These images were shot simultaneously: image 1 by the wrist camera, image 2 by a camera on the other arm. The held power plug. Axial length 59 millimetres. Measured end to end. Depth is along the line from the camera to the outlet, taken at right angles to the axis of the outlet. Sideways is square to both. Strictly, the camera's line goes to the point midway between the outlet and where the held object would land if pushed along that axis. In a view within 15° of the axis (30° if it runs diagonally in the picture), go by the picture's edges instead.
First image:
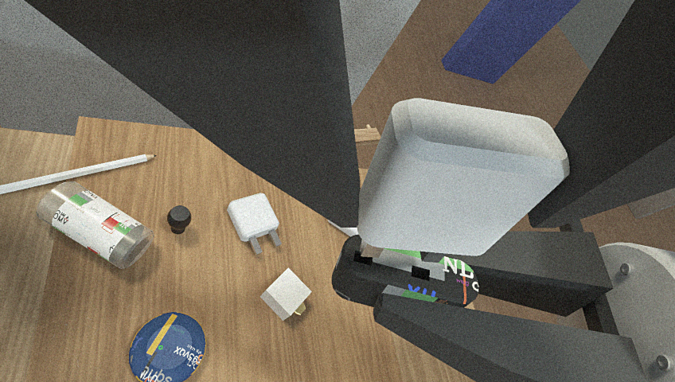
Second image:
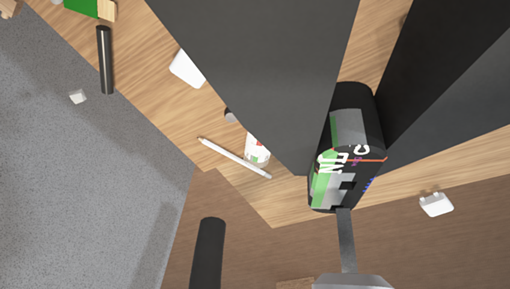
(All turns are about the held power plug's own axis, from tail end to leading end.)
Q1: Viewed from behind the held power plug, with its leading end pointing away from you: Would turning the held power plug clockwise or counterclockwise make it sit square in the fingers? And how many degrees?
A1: clockwise, 5°
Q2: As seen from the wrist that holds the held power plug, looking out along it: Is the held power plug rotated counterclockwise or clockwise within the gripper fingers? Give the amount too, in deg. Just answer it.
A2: counterclockwise, 5°
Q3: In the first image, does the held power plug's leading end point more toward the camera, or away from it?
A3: away
